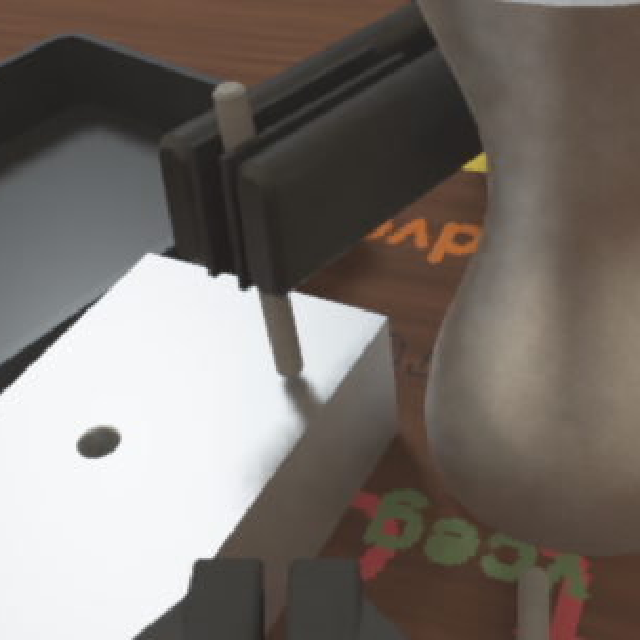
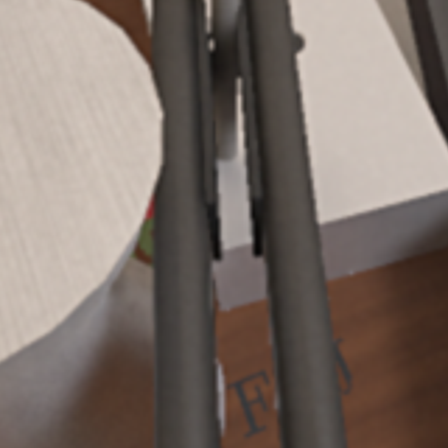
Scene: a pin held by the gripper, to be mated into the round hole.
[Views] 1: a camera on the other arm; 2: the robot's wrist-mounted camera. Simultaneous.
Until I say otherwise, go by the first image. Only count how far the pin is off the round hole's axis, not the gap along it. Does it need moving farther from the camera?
No.
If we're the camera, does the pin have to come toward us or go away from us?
toward us
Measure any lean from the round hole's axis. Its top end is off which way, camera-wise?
Away from the camera.
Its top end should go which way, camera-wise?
Toward the camera.
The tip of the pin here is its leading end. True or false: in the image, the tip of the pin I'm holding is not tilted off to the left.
True
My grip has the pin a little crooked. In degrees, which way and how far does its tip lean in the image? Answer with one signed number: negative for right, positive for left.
-2.2°
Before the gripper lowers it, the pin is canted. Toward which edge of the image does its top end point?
Left
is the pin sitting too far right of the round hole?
yes
